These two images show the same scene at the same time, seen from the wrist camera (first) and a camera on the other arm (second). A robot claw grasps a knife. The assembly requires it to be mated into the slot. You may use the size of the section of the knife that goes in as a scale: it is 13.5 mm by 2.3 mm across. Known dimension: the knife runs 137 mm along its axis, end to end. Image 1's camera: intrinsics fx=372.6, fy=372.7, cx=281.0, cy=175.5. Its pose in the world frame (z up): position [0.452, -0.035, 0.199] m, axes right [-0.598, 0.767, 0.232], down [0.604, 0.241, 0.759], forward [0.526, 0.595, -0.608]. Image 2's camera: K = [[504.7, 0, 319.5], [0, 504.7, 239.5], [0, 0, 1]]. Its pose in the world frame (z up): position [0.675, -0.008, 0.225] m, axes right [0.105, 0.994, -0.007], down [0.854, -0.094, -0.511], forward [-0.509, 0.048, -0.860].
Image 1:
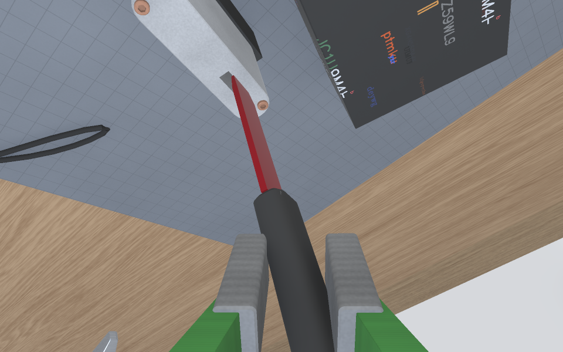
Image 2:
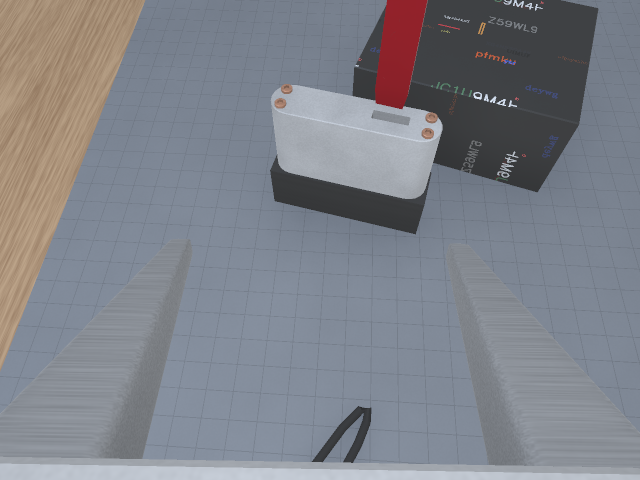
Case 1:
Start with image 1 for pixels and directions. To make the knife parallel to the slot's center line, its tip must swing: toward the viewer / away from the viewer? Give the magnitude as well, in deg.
0 deg

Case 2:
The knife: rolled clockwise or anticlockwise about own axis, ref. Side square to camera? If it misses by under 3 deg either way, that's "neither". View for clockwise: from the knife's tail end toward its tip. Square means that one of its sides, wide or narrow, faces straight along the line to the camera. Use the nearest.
anticlockwise

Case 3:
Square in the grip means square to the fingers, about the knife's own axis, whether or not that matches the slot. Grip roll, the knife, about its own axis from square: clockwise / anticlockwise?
anticlockwise

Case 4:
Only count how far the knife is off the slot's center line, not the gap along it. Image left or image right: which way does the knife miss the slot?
Image right

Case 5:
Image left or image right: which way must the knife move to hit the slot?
Image left

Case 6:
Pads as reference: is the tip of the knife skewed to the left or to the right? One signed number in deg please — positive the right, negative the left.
-15

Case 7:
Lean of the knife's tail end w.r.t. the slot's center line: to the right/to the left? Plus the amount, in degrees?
1 deg right

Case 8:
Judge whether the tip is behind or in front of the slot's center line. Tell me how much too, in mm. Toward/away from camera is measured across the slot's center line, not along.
2.9 mm in front

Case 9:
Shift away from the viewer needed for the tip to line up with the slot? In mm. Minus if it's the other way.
2.9
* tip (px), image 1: (240, 84)
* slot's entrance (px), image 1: (235, 86)
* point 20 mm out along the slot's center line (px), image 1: (242, 117)
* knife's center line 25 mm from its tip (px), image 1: (252, 124)
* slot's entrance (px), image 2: (390, 117)
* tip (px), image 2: (389, 105)
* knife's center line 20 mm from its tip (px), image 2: (395, 67)
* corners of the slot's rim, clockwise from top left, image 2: (373, 110), (410, 117), (408, 125), (371, 118)
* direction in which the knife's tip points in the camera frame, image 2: [-0.01, 0.52, 0.86]
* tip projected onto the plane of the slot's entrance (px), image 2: (388, 111)
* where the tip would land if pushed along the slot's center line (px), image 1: (238, 79)

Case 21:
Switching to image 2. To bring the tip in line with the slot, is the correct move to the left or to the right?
right

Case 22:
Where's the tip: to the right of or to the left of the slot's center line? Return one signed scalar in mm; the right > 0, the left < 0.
-1.5
